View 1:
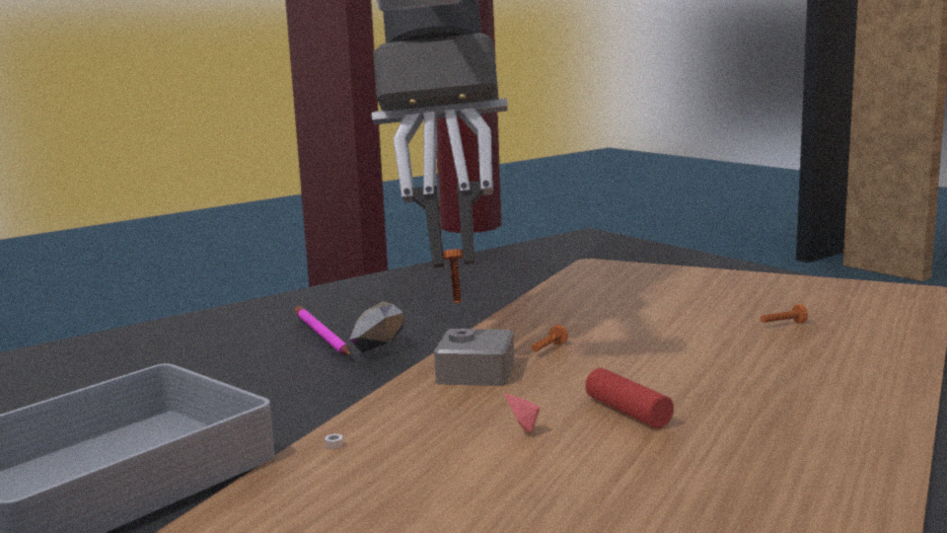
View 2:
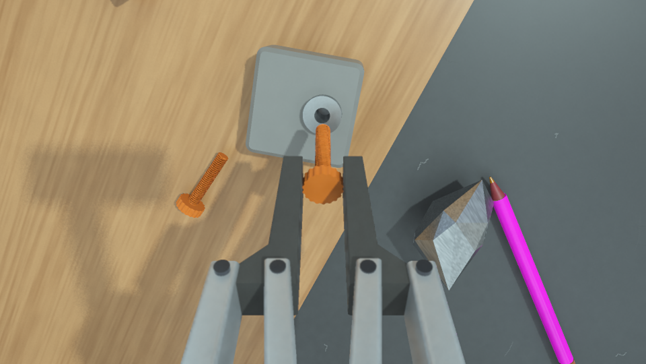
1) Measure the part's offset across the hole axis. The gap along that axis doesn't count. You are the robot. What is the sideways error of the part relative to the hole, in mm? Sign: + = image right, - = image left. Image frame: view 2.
+1.7 mm
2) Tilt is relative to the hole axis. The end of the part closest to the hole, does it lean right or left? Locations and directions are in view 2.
It leans left.
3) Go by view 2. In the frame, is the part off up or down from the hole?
down
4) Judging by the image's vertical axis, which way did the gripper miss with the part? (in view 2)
Down
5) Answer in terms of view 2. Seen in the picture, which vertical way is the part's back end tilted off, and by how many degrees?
Down, 24°
